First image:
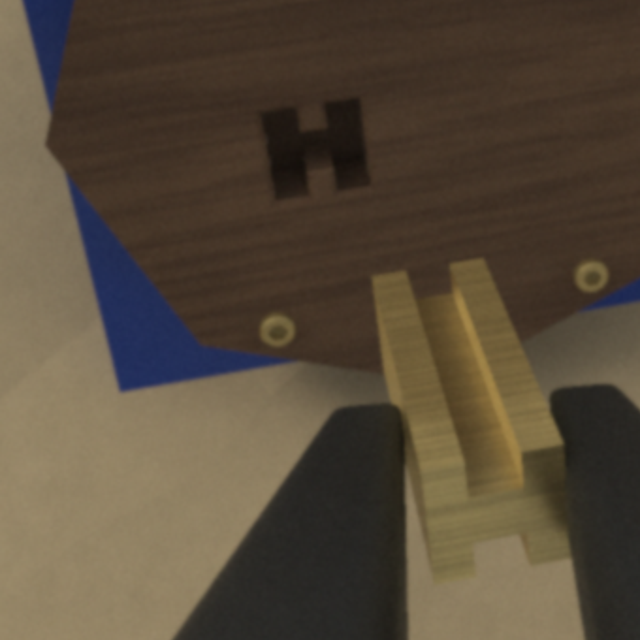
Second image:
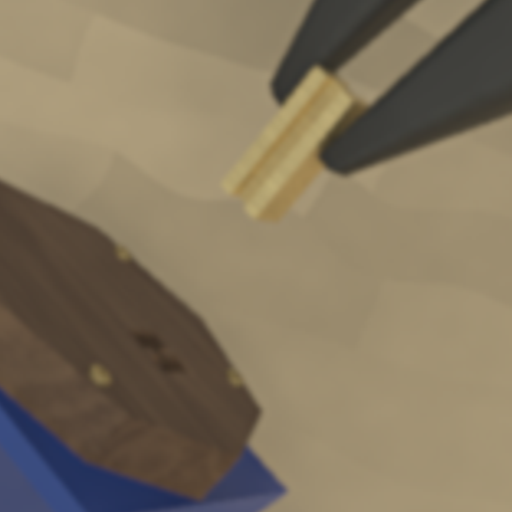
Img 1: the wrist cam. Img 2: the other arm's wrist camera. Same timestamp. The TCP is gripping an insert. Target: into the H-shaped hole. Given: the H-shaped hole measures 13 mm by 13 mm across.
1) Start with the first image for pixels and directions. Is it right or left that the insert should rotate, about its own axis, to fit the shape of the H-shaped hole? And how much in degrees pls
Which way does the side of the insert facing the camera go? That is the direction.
0°

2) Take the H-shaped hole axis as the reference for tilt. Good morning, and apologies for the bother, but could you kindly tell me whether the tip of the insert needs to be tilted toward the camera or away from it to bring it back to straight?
Toward

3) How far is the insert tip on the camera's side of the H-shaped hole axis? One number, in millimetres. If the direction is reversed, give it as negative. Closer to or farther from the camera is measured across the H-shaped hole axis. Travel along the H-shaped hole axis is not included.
-4.0

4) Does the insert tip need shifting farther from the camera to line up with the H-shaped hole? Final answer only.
no

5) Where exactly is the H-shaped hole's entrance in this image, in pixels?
(317, 152)

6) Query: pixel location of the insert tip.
(433, 315)

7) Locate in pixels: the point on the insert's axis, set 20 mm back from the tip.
(467, 422)

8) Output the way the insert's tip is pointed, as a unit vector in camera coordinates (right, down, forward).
[-0.17, -0.38, 0.91]

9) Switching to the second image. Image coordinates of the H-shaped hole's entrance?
(160, 351)

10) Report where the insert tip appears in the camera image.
(249, 203)

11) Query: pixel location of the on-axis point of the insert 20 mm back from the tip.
(305, 135)

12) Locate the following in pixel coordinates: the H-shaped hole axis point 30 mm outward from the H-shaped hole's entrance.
(243, 257)

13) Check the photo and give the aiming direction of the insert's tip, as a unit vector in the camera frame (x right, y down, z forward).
[-0.59, 0.70, 0.41]

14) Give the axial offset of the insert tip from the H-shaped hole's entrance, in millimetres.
38.6

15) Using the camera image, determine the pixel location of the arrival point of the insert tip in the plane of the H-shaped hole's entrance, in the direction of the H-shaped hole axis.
(143, 325)

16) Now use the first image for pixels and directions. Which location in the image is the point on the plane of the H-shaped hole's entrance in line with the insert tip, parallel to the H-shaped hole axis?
(386, 162)

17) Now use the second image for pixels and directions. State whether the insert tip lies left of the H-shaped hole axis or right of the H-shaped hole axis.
left
